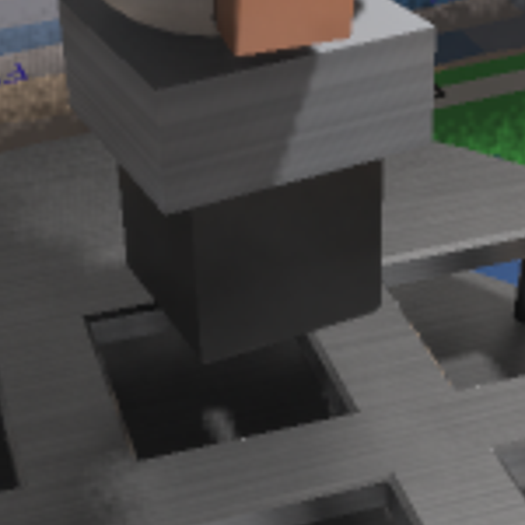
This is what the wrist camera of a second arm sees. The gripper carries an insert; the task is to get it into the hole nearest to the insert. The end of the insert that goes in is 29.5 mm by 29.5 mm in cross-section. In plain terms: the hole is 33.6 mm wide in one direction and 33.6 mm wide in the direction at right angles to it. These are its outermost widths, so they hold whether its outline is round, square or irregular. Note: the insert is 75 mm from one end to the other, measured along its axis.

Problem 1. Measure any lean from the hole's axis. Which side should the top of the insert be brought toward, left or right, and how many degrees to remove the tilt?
Right, 2°
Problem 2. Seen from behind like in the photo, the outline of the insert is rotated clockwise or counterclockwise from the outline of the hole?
counterclockwise
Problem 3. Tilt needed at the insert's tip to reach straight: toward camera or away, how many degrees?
Away, 5°
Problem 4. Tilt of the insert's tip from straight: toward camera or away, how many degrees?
Toward, 5°
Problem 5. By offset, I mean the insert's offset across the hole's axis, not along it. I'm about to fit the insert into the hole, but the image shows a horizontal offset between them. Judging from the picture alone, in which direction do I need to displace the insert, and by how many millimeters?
Left, 6 mm.
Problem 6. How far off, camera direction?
2 mm too far from the camera.
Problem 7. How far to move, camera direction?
2 mm toward the camera.
